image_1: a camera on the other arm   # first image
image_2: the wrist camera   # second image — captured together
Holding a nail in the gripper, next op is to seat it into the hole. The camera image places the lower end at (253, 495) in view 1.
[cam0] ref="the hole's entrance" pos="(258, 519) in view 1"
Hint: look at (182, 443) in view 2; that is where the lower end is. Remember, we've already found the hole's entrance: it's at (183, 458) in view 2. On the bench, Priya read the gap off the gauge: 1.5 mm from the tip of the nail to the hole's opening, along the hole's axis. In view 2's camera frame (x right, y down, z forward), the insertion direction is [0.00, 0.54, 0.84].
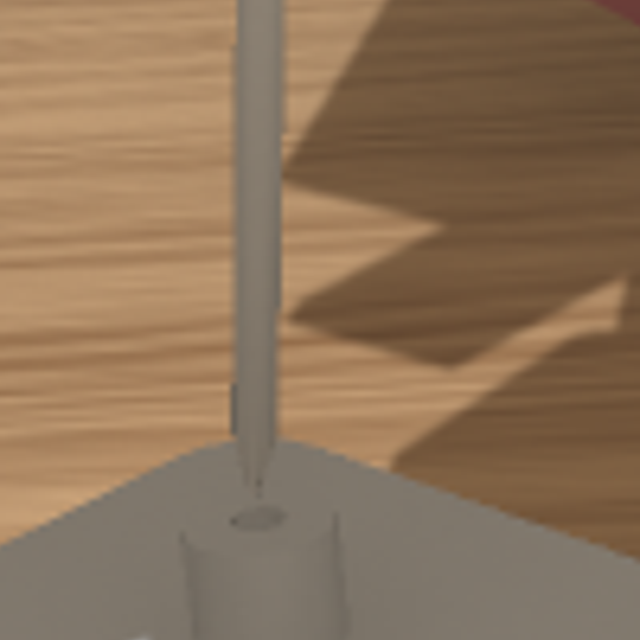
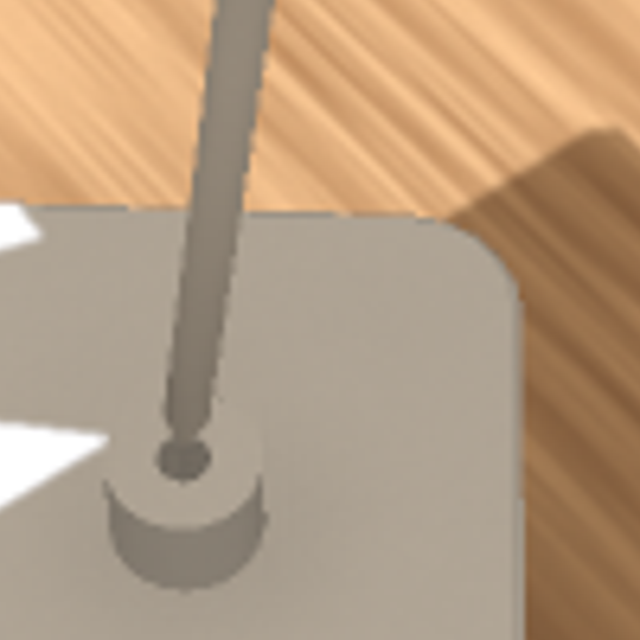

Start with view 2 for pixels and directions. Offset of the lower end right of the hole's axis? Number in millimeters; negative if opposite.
0.0

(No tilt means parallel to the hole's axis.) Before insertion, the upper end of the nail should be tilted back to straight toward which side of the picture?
Left

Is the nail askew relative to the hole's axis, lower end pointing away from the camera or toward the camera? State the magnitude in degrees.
away, 5°

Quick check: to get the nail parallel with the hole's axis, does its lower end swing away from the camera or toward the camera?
toward
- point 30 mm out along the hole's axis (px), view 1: (198, 19)
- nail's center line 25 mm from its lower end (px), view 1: (259, 78)
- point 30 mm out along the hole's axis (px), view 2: (167, 161)
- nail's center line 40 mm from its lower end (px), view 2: (234, 76)
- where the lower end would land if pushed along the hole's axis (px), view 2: (183, 456)
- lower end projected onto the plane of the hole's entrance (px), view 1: (256, 518)
